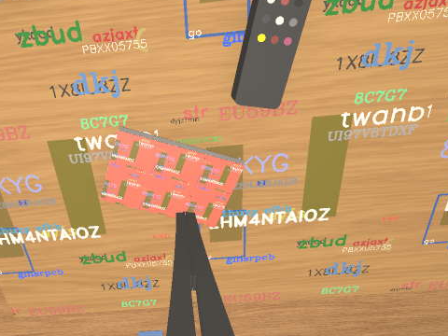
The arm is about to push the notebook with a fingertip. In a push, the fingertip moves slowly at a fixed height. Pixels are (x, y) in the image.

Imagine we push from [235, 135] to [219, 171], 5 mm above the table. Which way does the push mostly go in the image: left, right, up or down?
down

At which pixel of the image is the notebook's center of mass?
[170, 179]

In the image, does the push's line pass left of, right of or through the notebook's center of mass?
Right of it

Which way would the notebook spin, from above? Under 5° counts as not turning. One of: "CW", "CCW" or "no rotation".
CW
